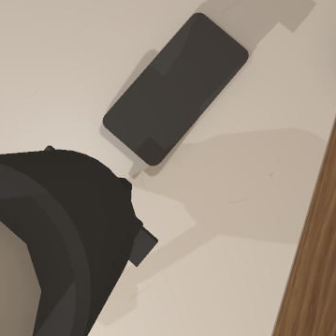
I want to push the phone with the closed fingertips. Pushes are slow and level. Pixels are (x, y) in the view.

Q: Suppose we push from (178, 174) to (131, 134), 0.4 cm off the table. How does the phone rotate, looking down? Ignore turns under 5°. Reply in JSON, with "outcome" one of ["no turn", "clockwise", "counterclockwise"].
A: {"outcome": "clockwise"}
